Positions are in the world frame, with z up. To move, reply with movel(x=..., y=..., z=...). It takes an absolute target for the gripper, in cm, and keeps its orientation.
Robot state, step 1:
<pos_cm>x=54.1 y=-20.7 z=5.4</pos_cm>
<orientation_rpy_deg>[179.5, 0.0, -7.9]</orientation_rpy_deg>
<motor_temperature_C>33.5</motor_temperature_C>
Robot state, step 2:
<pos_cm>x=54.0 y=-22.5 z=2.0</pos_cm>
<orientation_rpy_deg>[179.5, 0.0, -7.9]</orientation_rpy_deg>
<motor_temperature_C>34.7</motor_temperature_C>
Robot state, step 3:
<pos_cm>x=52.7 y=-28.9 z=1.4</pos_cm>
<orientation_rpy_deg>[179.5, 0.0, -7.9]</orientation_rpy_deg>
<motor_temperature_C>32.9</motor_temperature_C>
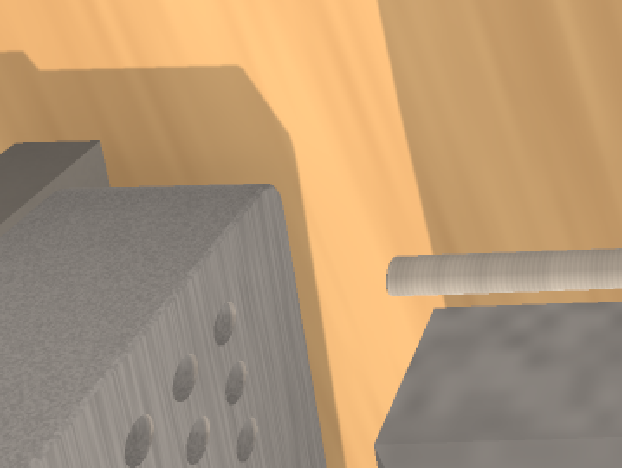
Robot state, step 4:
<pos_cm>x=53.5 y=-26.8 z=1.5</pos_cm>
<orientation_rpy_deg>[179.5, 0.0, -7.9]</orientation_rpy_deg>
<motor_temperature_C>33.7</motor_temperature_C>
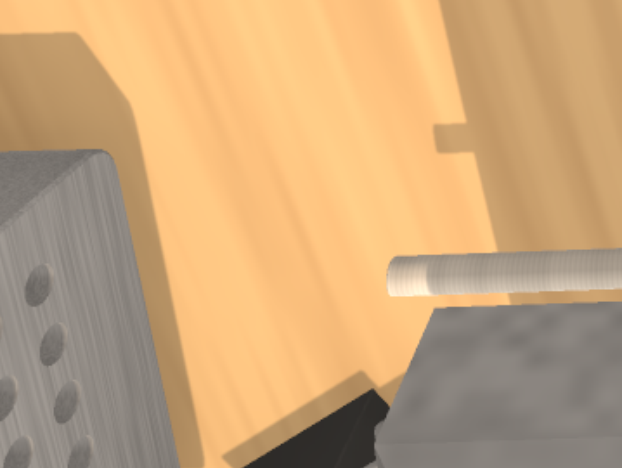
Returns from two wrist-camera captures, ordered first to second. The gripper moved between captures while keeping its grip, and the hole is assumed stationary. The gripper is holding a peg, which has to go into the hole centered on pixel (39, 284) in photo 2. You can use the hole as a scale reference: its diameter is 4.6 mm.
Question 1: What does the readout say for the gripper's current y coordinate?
-26.8
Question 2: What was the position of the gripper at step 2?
x=54.0 y=-22.5 z=2.0
